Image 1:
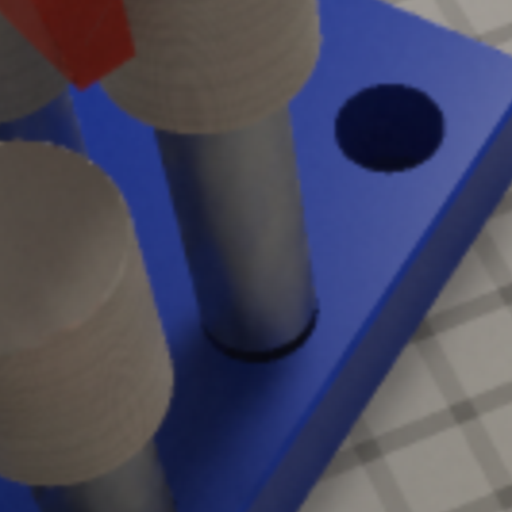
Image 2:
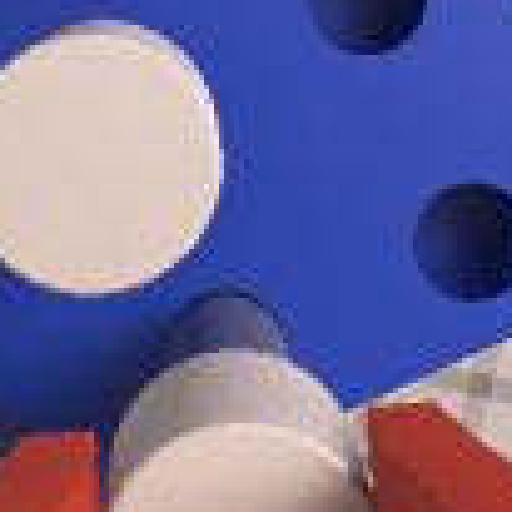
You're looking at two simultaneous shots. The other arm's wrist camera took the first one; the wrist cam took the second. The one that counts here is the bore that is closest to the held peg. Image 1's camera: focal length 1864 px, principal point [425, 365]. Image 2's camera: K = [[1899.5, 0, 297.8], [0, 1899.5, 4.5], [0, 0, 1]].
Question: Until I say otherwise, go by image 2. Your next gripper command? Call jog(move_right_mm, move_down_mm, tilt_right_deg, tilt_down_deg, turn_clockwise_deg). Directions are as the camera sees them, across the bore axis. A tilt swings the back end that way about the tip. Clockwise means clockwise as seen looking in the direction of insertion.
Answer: jog(0.0, 0.0, 0, 0, 0)
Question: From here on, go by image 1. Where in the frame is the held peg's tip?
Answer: [257, 301]
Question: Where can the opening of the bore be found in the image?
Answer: [259, 312]
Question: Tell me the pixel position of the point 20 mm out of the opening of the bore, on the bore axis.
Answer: [245, 234]
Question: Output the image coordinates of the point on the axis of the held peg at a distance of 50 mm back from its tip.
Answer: [213, 77]
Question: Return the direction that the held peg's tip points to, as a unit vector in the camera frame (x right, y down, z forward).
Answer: [0.02, 0.49, 0.87]
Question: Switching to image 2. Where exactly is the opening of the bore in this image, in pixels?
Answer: [225, 351]
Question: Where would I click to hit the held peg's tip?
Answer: [225, 356]
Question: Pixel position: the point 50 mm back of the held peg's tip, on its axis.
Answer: [233, 457]
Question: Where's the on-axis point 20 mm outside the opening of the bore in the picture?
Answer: [228, 386]
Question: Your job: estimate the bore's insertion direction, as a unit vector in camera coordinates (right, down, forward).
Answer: [-0.06, -0.04, 1.00]
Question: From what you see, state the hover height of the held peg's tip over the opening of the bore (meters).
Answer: 0.0031 m
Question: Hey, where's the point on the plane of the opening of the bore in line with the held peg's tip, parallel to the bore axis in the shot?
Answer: [224, 351]
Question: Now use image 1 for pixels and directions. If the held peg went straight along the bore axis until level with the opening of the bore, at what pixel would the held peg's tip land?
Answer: [259, 312]
